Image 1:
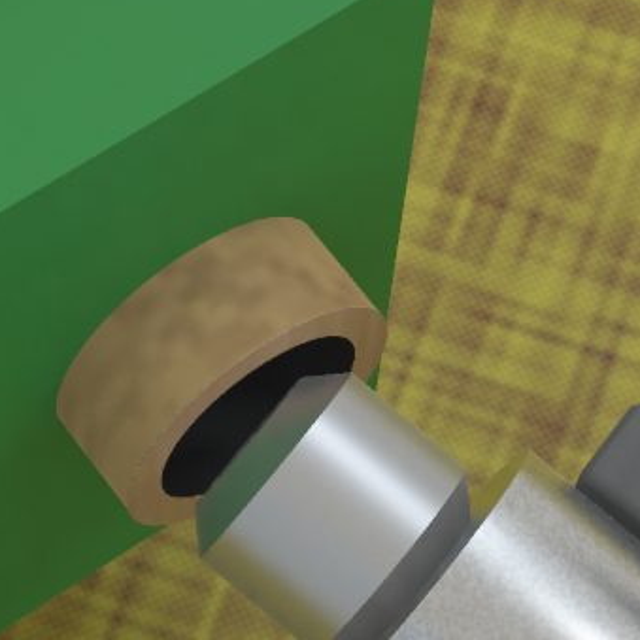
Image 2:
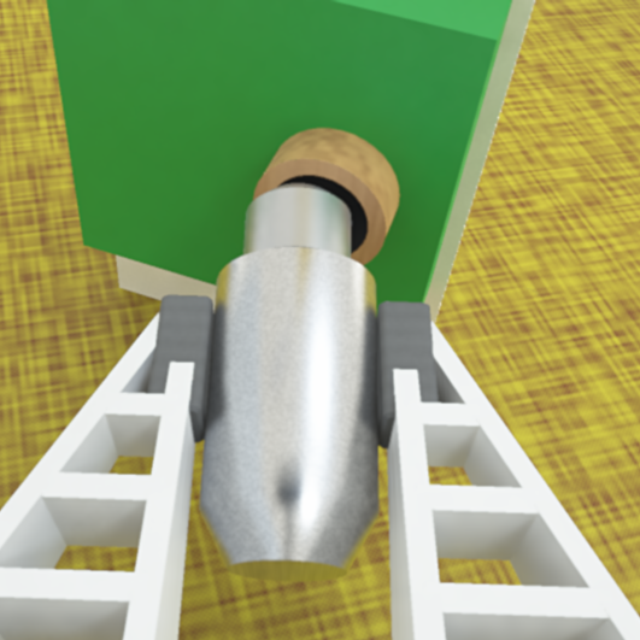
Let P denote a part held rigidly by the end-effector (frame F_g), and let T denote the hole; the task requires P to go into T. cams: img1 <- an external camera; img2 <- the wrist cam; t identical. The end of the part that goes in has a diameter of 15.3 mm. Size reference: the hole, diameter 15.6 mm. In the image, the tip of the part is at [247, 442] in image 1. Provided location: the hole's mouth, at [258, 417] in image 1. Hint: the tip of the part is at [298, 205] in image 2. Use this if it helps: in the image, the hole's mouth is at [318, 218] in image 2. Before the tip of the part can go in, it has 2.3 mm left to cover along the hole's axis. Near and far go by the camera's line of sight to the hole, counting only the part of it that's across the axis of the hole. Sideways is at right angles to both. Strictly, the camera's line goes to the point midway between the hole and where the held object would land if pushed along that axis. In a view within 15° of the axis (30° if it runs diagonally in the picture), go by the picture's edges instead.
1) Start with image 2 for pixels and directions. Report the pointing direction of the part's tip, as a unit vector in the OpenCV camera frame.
[0.03, -0.91, 0.42]
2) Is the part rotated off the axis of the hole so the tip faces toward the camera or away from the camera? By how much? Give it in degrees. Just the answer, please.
Toward, 10.8°
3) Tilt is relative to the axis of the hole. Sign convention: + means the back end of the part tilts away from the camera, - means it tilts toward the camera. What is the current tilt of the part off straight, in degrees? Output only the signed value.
+10.8
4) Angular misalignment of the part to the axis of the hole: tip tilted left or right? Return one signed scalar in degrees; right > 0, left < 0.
-21.5
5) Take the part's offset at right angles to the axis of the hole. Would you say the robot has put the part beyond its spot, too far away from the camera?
No
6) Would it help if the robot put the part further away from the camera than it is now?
Yes
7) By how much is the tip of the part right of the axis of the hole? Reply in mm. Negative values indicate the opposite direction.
-3.5
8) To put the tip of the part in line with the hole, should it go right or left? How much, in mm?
Right, 3.5 mm
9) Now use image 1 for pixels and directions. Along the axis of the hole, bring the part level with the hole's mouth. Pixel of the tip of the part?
[226, 415]
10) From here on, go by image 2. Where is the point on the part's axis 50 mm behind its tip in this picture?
[287, 549]
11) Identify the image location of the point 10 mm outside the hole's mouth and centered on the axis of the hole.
[297, 260]
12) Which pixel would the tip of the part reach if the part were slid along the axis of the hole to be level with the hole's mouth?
[303, 196]
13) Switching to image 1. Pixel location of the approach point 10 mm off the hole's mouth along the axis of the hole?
[350, 533]
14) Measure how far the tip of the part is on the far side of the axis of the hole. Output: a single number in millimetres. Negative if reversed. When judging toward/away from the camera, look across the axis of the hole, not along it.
-3.9
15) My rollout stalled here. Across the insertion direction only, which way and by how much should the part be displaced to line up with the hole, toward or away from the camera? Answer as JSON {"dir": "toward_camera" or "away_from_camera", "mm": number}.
{"dir": "away_from_camera", "mm": 3.9}
